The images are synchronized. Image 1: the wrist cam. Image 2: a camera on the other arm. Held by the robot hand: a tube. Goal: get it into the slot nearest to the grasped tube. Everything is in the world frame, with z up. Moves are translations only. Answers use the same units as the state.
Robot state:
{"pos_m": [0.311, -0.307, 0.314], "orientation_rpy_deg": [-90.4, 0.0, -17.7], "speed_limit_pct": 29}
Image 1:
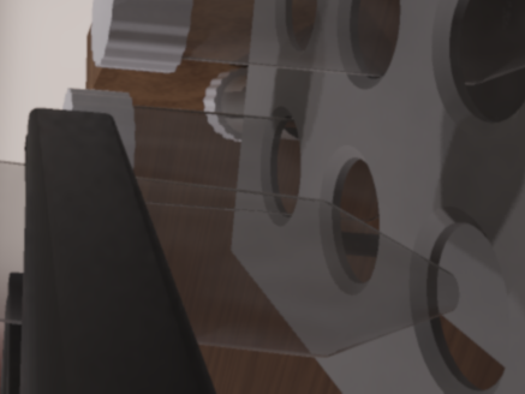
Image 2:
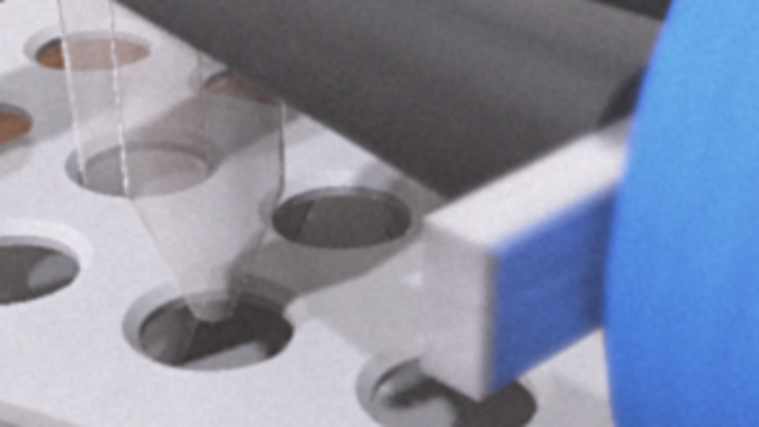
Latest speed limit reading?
29%
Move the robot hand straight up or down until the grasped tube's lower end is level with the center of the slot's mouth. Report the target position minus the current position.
[0.000, 0.000, 0.000]
